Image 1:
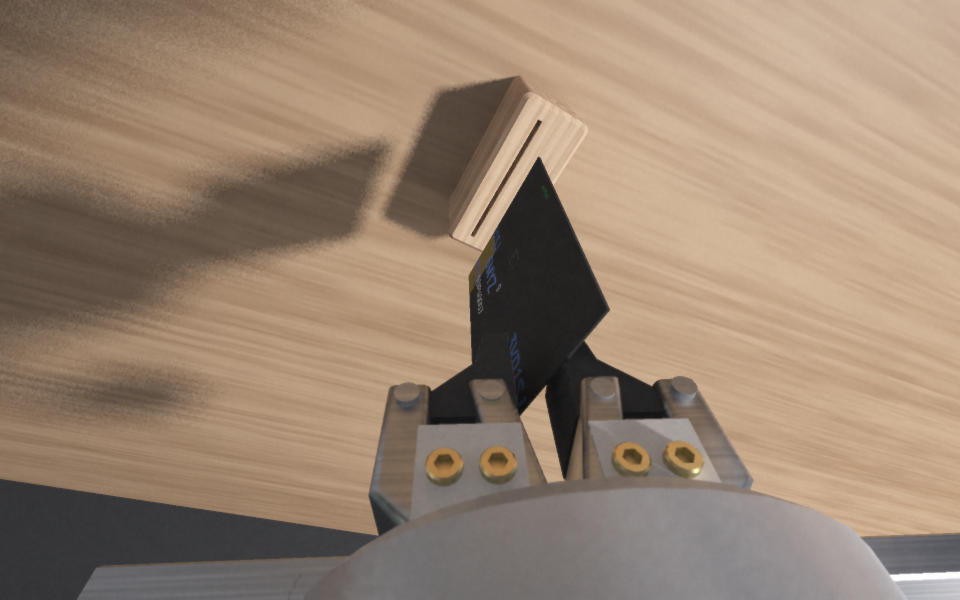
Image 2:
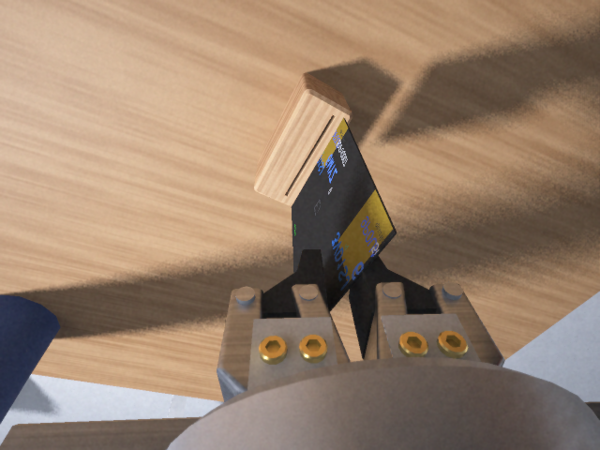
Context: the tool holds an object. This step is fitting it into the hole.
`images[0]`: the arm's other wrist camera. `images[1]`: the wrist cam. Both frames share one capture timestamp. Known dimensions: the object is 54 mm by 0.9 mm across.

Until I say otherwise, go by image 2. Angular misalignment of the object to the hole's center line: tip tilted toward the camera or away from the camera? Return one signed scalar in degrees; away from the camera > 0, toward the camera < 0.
1

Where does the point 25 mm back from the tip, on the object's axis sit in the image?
[320, 191]

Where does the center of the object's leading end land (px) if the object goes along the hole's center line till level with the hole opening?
[312, 148]

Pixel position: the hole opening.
[308, 158]

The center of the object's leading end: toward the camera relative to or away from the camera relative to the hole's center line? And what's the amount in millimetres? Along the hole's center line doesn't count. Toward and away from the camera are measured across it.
6 mm toward

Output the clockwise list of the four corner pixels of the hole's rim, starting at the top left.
[332, 116], [334, 117], [288, 195], [285, 194]

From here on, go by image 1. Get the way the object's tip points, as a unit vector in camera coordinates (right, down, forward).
[-0.04, -0.59, 0.80]

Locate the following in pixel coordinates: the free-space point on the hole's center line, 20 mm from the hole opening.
[507, 203]

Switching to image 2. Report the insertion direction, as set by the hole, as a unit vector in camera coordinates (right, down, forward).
[-0.04, -0.60, 0.80]

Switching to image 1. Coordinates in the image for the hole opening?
[503, 183]

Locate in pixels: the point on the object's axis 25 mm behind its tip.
[507, 255]

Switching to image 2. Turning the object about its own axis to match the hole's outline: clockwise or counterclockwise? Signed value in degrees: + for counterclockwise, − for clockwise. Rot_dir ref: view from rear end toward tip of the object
-1

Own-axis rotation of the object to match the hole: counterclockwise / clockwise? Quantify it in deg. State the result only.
1 degree clockwise

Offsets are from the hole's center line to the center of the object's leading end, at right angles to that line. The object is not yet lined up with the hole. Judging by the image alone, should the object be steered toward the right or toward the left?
Toward the left

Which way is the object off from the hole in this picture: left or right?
right

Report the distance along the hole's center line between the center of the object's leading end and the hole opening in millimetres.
22 mm

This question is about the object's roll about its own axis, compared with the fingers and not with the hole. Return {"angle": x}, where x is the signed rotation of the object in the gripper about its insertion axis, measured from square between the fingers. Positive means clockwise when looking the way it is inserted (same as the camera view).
{"angle": 27}

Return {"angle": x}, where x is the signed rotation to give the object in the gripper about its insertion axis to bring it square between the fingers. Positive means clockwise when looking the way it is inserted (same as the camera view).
{"angle": -27}

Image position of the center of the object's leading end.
[315, 166]

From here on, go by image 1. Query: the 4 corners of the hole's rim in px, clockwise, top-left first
[537, 121], [540, 123], [474, 236], [470, 234]

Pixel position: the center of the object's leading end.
[501, 221]

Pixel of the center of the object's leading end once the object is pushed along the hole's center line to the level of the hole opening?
[497, 198]
